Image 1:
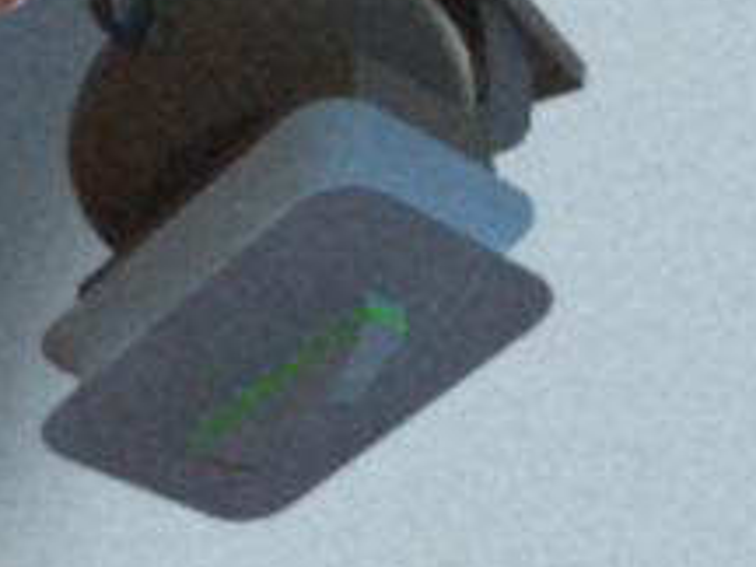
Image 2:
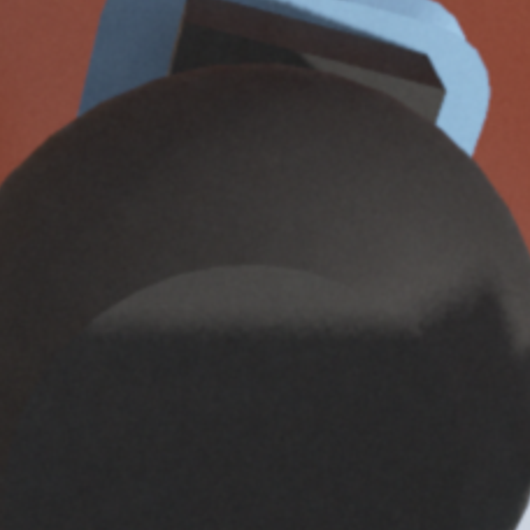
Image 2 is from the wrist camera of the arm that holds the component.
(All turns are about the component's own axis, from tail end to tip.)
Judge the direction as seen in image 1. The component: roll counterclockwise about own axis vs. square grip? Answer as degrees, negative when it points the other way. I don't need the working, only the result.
15
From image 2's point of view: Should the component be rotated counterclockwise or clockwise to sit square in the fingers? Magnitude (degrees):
Counterclockwise, 15°
